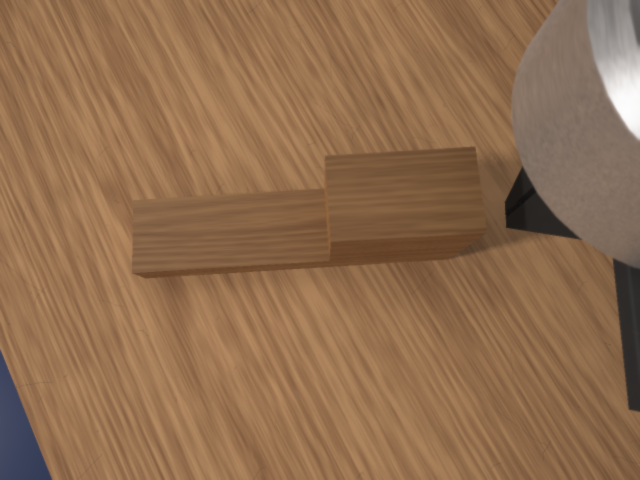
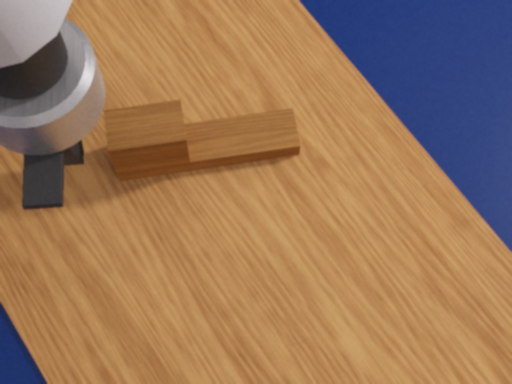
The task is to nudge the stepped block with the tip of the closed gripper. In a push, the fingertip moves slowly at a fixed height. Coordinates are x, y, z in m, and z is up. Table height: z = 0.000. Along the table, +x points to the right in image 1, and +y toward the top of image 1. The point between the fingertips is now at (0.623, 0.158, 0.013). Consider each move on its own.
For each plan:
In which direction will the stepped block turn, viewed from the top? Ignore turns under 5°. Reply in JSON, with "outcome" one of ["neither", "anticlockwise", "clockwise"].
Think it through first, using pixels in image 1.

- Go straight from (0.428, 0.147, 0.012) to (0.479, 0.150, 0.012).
Center of mass: (340, 220)
Path: (33, 244) to (164, 236)
The line of the push goes through the center of mass.
That leaves almost no lever to turn it.
Answer: {"outcome": "neither"}

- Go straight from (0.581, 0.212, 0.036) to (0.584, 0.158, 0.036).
Center of mass: (340, 220)
Path: (422, 62) to (438, 198)
Looking along the push, its line passes 0.034 m left of the center of mass.
Pushing on the left turns it clockwise.
Answer: {"outcome": "clockwise"}
